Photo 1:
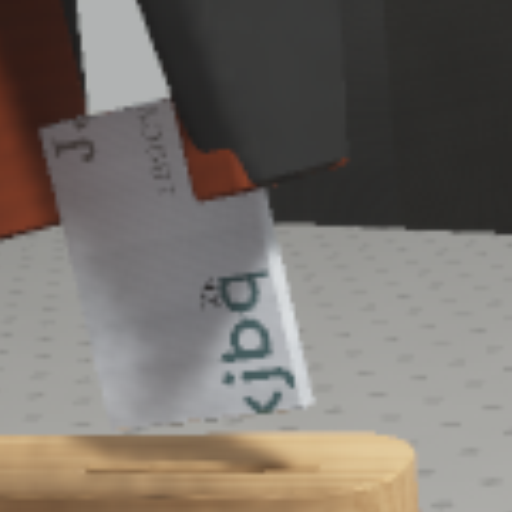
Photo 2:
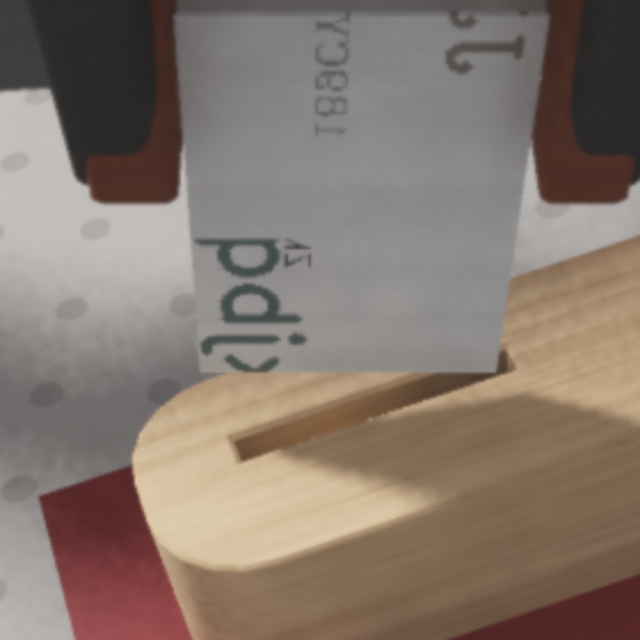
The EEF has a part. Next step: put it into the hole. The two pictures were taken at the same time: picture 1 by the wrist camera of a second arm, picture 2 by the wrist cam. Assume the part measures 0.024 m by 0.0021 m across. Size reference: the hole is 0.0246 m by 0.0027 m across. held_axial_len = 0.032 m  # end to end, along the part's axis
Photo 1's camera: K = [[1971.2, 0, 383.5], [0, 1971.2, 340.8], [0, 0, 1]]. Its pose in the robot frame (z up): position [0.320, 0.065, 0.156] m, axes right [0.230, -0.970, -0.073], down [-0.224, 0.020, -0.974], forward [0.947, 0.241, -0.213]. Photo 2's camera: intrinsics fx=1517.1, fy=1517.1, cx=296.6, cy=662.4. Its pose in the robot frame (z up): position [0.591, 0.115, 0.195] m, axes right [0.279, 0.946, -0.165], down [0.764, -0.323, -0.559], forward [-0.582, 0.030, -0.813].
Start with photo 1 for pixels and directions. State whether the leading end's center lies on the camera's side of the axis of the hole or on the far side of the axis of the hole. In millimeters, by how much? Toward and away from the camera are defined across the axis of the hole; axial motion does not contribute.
0.5 mm to the camera's side
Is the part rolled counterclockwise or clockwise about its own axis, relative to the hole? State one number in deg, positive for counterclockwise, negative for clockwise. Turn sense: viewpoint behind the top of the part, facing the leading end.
-16.5
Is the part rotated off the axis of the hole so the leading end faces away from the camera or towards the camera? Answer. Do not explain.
towards
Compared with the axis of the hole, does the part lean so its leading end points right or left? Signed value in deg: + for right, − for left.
7.6
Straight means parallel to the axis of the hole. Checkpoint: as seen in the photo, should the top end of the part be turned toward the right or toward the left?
right
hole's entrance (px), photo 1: (198, 467)
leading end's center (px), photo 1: (210, 418)
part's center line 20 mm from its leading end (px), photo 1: (164, 223)
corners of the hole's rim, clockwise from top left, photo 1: (80, 472), (90, 464), (319, 463), (312, 471)
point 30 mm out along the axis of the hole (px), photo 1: (170, 173)
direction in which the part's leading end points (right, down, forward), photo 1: [0.21, 0.97, 0.13]
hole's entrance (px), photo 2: (374, 401)
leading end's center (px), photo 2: (347, 365)
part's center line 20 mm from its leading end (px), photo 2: (355, 160)
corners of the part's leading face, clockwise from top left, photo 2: (201, 356), (493, 356), (495, 374), (200, 374)
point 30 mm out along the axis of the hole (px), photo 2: (320, 95)
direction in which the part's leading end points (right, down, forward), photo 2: [0.00, 0.57, 0.83]
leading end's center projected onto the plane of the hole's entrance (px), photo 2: (356, 408)
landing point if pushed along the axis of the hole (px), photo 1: (214, 467)
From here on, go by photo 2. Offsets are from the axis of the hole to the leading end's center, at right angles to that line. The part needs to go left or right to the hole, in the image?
Right
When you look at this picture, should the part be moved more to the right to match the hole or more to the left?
right
